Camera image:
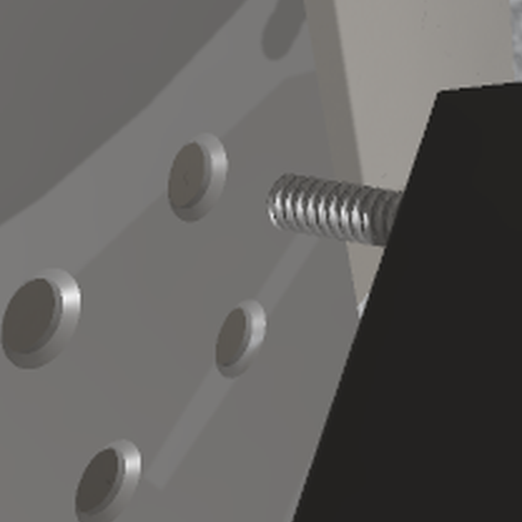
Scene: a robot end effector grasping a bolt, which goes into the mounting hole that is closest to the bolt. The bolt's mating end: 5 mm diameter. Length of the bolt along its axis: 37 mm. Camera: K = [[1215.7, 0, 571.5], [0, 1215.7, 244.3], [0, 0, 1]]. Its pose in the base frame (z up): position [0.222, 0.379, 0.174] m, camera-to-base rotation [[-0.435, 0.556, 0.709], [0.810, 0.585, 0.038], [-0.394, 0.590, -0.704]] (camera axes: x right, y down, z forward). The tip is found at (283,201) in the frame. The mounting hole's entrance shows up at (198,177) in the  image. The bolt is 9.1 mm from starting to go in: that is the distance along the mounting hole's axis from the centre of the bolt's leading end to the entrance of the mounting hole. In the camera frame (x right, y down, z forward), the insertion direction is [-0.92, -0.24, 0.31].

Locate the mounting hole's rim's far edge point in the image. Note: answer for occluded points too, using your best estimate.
(217,182)
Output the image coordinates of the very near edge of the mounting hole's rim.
(177,172)
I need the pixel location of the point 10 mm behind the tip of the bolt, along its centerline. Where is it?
(382,217)
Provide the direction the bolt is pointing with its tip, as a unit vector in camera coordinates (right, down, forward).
[-0.91, -0.15, 0.39]
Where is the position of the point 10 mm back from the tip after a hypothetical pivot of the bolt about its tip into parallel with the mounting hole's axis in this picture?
(385,228)
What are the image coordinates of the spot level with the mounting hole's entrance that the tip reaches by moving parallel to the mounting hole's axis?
(196,178)
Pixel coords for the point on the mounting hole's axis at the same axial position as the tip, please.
(285,201)
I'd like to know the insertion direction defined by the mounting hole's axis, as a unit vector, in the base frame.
[0.49, -0.87, 0.00]
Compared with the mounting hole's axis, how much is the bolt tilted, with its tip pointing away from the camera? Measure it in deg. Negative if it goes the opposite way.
5
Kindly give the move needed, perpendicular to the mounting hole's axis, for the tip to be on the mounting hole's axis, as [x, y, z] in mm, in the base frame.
[0.1, 0.1, -0.3]
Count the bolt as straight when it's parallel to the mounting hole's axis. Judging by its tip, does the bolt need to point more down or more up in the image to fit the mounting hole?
up
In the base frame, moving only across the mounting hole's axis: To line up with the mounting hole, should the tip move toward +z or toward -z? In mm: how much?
0.3 mm -z
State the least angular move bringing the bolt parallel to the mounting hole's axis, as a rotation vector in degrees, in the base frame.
[0, 0, -7]
